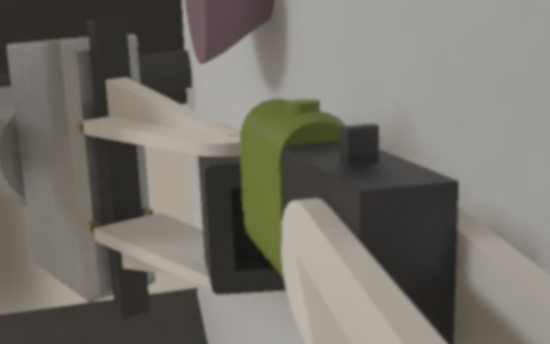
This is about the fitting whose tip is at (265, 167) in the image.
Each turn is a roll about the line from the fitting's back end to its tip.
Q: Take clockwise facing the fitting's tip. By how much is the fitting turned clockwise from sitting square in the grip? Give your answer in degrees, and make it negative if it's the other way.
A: -1
